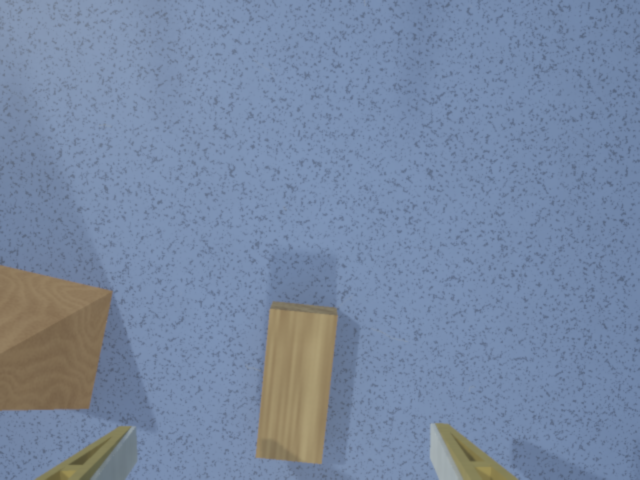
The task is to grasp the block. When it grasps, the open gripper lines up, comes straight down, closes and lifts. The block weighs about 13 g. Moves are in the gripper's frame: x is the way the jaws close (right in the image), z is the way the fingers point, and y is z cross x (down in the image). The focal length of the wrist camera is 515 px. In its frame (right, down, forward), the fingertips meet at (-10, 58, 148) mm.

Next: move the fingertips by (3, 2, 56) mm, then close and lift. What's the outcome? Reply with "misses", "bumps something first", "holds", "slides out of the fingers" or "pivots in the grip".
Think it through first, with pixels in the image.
Open fingertips: (195, 380) and (407, 378)
Their height above the table: 8 mm
Way in: clear.
The fingers overlap it by 6 mm from their tips.
Width at the pads: 26 mm
Once gripped, the pads press on it about 5° from head-on.
Weight: about 13 g
Center of mass: (296, 381), 1 mm horizontally from the middle of where it's gripped
The pads can hold that.
Answer: holds
